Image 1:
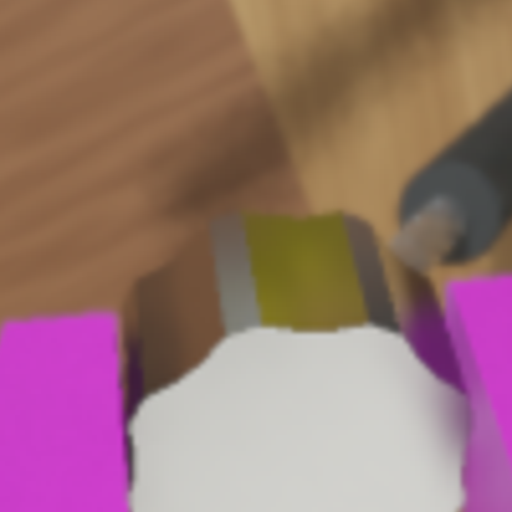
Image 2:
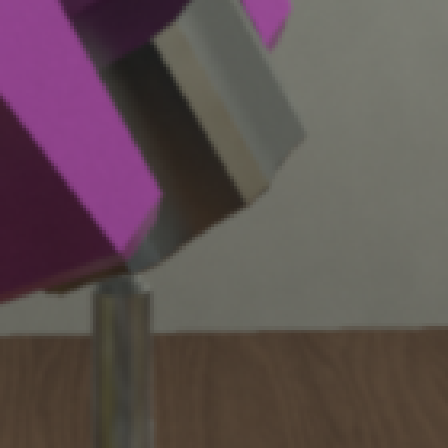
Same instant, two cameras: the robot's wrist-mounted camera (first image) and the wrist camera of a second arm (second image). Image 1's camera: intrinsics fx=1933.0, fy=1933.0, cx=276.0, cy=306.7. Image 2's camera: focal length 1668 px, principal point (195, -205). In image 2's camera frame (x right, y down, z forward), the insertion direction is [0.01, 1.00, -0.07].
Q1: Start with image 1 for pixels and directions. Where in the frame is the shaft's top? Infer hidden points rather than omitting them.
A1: (302, 372)
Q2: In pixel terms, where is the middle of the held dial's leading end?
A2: (278, 341)
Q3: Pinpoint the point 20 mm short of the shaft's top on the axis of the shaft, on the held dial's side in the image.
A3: (230, 449)
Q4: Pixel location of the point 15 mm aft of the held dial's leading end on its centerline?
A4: (300, 464)
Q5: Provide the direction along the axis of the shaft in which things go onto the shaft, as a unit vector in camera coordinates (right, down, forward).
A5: [0.28, -0.25, 0.93]
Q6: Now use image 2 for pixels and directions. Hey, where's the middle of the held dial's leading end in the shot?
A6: (169, 198)
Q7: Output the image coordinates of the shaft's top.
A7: (121, 274)
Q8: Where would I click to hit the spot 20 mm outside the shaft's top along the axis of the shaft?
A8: (119, 35)
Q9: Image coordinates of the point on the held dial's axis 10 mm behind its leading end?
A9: (110, 96)
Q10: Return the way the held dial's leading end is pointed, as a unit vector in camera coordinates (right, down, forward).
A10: [0.48, 0.87, 0.11]
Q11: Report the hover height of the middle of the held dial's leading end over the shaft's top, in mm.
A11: 6.6 mm
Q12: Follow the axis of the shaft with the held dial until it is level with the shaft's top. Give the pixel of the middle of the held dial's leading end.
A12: (170, 279)
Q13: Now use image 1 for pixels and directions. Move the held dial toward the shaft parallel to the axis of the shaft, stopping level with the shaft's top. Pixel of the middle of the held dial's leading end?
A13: (300, 320)
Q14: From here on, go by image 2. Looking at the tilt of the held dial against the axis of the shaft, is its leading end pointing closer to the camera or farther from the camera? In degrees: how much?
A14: Farther, 10 degrees
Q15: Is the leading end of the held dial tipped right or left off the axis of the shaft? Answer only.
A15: Right
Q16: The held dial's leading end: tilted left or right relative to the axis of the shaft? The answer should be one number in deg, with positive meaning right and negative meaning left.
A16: +29
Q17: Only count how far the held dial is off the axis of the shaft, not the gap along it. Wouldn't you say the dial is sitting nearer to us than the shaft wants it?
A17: Yes
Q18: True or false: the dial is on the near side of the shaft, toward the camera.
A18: True
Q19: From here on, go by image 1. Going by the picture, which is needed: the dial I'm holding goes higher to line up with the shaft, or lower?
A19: lower
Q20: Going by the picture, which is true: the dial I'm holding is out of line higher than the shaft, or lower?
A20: higher
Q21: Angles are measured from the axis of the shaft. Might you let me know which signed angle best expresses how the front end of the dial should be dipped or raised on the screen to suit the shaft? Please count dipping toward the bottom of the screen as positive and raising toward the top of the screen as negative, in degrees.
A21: +21°
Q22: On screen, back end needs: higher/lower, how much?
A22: Higher, 21°
